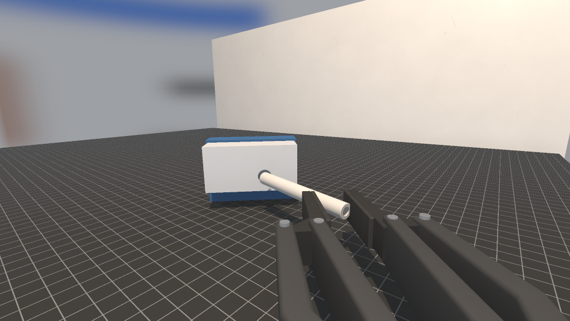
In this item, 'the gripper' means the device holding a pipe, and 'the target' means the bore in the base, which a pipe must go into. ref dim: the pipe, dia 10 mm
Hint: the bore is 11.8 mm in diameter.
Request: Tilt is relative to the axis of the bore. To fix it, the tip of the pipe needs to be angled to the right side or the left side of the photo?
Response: It needs to be angled to the right side.
